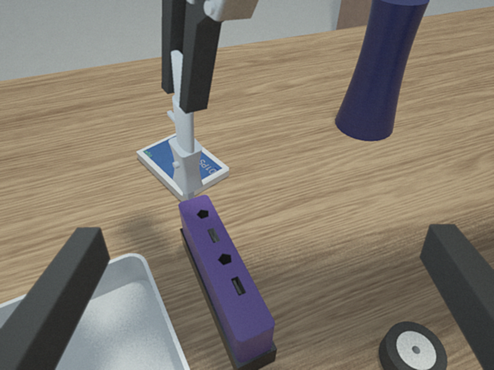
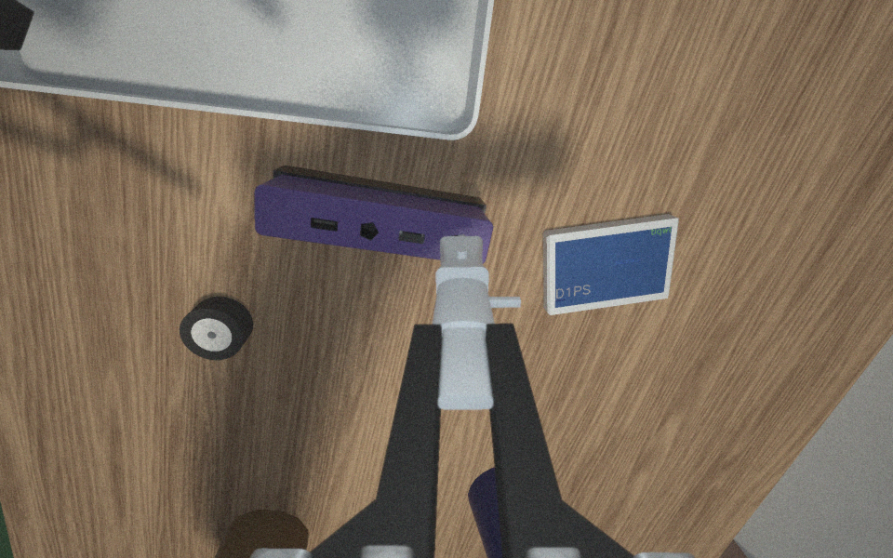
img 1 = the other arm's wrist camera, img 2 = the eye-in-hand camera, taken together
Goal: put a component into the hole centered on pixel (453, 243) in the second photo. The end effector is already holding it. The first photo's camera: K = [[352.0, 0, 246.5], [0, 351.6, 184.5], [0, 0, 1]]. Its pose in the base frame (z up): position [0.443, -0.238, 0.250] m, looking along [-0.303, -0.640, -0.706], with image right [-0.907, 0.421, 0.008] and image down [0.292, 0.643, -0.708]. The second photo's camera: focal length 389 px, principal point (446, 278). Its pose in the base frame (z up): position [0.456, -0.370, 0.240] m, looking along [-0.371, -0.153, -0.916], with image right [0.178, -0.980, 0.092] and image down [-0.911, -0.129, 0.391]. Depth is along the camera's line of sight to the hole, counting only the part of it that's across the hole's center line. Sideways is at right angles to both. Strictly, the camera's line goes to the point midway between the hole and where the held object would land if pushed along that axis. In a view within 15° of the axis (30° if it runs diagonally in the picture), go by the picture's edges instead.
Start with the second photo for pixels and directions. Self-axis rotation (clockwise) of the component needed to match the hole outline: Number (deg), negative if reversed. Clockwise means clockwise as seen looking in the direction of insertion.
12
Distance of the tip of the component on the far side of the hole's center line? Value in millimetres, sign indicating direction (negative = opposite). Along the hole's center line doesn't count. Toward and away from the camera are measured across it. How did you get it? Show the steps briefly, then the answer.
The second photo: tip at (461, 241), hole at (453, 243)
The first photo: tip at (188, 195), hole at (203, 213)
Let g be the gap along the axis, d the offset away from the second photo's camera, and s the offset to the right in the second photo
s ≈ 3.7 mm
In the second photo it looks 0.4 mm out along the axis: 0.32 g + 0.95 d - 0.03 s = 0.4
In the first photo it looks 13.2 mm out along the axis: 0.65 g + 0.54 d + 0.53 s = 13.2
Solving: g = 23.4 mm, d = -7.3 mm
Answer: -7.3
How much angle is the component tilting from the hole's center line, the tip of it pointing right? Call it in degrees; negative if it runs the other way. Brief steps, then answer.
Tip at (461, 241)
50 mm back along its center line: (462, 290)
If it were straight, that would be at (480, 288)
The difference has a component of 17.7 px left
At about 3.12 px/mm, that's 17.7 / 3.12 = 5.7 mm
Its tail end leans asin(5.7 / 50) = 7° that way, so its tip points right
Answer: 7
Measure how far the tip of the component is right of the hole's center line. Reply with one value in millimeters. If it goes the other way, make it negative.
3.7
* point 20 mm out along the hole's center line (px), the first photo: (200, 195)
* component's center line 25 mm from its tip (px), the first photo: (187, 170)
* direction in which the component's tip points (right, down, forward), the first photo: [-0.09, 0.64, 0.76]
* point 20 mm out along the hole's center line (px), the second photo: (458, 257)
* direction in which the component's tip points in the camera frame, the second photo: [0.03, -0.40, 0.91]
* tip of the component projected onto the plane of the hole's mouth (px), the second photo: (455, 227)
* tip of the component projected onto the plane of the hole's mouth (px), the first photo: (192, 218)
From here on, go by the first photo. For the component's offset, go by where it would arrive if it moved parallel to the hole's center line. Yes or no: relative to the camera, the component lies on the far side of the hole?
No
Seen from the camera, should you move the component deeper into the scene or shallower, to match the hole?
Deeper
